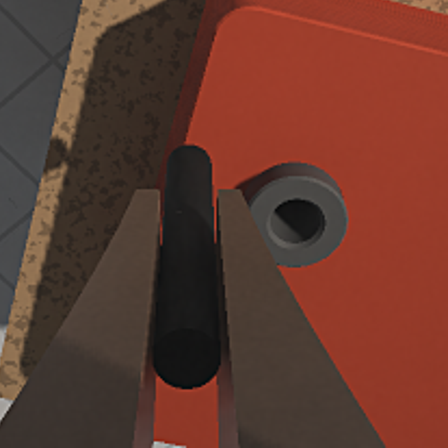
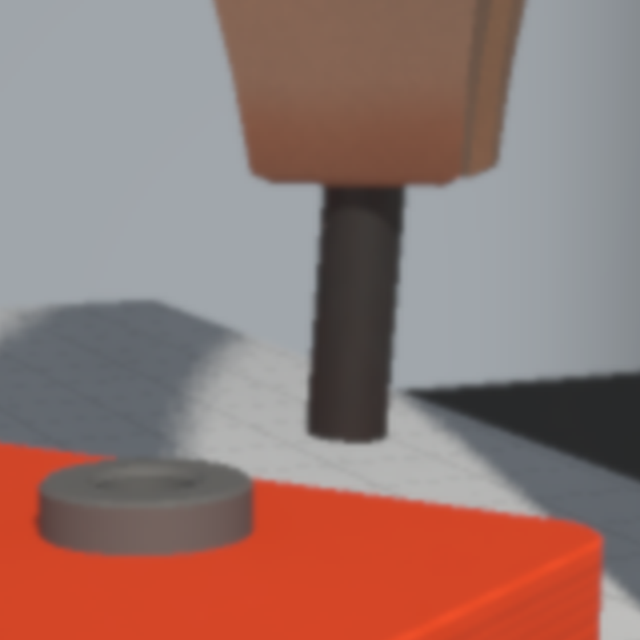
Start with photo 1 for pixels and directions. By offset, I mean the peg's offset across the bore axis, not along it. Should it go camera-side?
No.

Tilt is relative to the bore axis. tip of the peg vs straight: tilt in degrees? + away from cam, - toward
+4°

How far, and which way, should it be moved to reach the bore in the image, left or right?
14.6 mm right
